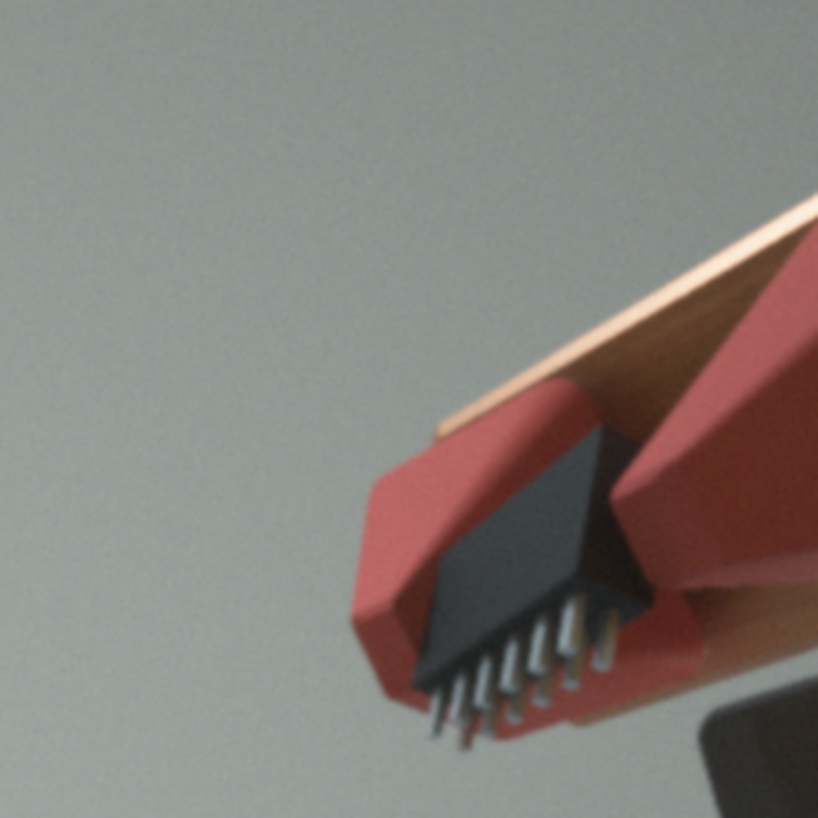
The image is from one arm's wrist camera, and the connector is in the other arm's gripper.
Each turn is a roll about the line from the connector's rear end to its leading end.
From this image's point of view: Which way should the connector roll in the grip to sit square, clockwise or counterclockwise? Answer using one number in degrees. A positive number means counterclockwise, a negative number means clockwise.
-14
